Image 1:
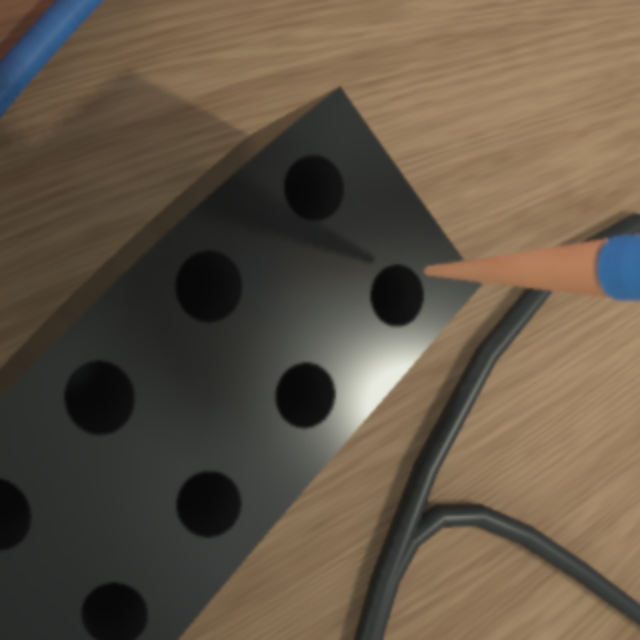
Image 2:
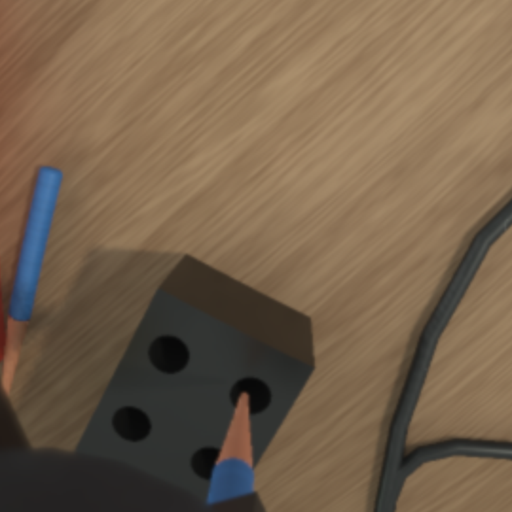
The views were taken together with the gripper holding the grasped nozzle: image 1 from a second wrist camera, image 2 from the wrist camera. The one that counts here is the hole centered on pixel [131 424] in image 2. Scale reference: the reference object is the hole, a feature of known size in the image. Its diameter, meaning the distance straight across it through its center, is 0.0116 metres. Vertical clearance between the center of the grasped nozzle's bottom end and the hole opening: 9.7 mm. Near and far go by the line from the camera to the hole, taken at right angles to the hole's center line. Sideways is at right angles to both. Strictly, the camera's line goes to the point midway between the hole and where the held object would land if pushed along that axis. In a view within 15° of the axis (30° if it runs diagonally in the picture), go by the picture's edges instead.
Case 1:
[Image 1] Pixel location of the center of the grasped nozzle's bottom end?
(428, 271)

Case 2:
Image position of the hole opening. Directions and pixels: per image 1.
(209, 286)

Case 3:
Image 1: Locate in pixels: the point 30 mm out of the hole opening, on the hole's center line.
(272, 286)

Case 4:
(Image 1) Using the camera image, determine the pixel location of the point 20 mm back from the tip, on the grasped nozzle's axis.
(501, 269)

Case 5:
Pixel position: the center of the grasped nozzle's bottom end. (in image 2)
(244, 395)

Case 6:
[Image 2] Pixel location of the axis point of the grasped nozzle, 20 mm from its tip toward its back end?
(239, 427)

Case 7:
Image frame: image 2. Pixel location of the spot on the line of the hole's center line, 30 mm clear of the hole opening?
(105, 472)

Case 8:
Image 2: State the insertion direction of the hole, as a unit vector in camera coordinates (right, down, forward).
[0.02, 0.01, 1.00]

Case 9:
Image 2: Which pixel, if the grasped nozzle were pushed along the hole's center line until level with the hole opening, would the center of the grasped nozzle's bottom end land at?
(246, 381)

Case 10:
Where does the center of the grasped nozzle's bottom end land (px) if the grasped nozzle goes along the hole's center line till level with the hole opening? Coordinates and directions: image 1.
(399, 271)

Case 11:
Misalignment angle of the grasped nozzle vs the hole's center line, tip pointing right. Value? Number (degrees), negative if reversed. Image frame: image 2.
-1.1

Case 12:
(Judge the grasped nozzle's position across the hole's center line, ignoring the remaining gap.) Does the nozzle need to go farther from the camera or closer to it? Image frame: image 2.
Farther from the camera, by 25.4 mm.

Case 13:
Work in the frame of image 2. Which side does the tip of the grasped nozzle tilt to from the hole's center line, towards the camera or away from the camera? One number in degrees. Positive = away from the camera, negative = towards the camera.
0.4

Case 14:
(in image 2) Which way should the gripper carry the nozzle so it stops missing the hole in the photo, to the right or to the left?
It should carry it to the left.

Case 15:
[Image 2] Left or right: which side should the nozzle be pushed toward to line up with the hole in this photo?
left
